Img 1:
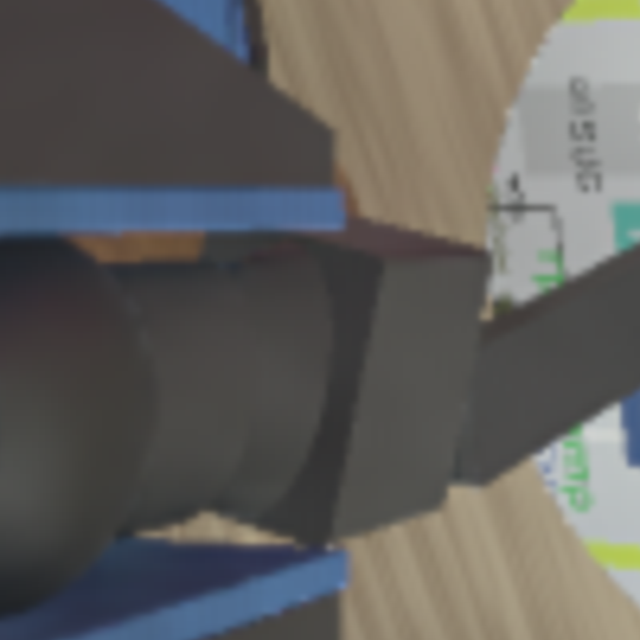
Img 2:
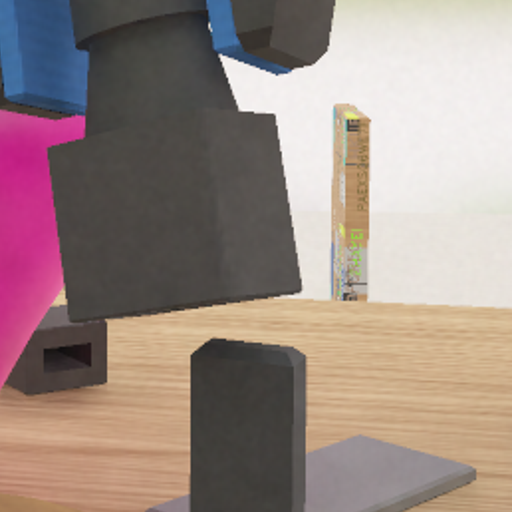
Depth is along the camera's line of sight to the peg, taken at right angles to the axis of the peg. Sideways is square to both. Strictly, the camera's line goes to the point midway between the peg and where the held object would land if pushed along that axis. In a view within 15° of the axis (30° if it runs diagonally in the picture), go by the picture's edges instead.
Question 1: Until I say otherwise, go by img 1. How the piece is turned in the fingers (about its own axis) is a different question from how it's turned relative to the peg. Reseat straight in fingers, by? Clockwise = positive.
-13.5°

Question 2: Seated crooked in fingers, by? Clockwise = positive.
+13.5°

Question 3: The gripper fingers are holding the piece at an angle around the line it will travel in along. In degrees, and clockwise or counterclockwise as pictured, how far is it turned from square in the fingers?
13.5 degrees, clockwise

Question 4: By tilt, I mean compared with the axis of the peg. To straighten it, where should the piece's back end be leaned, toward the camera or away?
It should be leaned away from the camera.

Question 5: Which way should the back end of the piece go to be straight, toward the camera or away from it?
Away from the camera, by 14.2°.

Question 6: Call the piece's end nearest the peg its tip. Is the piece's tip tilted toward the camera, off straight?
No.

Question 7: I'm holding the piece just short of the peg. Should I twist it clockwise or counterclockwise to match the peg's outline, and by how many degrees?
Counterclockwise, 13.5 degrees.

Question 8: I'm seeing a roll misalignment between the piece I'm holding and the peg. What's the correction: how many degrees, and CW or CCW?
13.5° CCW

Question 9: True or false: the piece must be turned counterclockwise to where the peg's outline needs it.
True

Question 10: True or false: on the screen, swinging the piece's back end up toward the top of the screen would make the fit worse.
True

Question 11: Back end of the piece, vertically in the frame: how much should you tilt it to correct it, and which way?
7.6°, down

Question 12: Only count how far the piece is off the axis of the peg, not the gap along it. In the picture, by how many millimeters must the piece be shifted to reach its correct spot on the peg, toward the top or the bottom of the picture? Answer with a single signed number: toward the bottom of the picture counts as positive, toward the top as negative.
+5.7 mm

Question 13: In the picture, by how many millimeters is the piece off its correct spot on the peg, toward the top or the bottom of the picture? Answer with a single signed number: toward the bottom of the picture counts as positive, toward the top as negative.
-5.7 mm

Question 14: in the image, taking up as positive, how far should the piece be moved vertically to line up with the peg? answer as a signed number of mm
-5.7 mm
